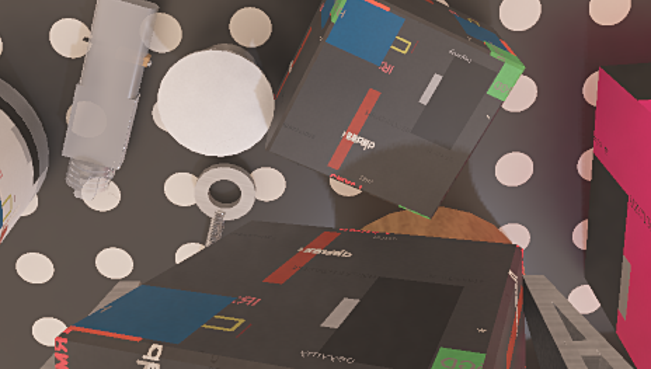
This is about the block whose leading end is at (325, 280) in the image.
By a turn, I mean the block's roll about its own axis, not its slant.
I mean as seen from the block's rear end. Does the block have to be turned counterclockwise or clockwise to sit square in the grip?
clockwise

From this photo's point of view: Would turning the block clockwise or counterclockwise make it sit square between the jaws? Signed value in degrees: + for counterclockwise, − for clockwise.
21

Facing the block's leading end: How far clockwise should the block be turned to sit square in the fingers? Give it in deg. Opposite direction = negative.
-21

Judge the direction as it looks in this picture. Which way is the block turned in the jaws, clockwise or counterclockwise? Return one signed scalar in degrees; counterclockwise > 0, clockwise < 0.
-21
